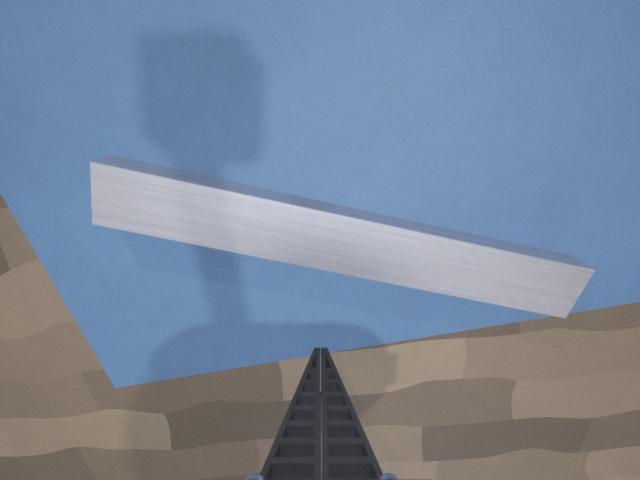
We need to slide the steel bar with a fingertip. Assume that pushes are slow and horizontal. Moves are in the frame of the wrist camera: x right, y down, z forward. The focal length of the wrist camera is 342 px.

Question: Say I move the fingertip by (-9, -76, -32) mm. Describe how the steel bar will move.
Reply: It slides, and turns clockwise by about 20° (seen from above).
